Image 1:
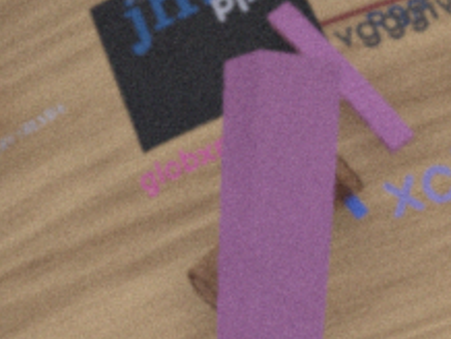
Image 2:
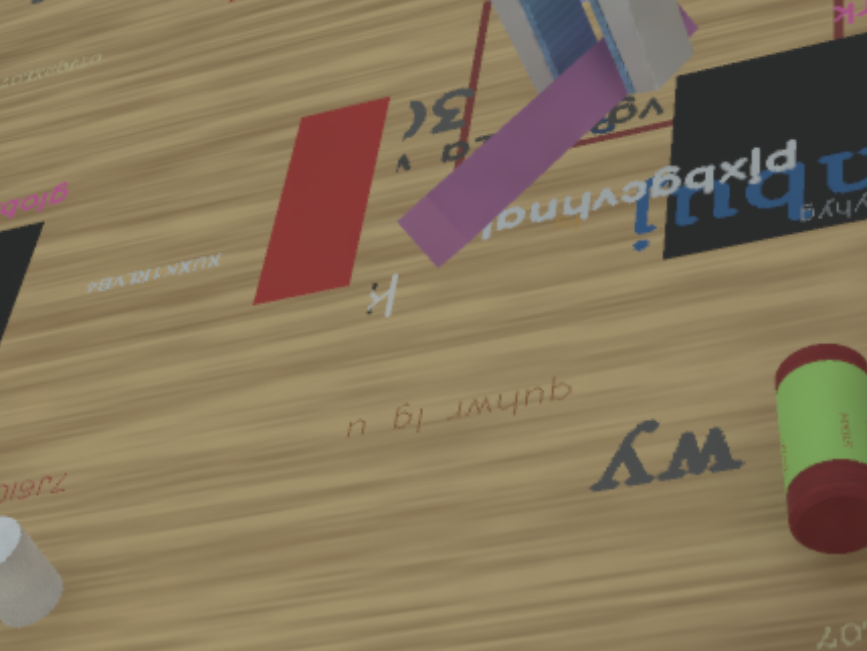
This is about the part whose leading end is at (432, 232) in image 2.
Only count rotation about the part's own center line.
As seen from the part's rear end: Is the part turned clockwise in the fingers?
yes
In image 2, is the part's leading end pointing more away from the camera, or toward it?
toward
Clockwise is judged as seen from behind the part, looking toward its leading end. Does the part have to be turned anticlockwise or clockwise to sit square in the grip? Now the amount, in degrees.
anticlockwise, 24°
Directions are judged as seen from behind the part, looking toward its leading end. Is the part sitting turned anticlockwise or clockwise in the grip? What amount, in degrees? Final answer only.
clockwise, 24°
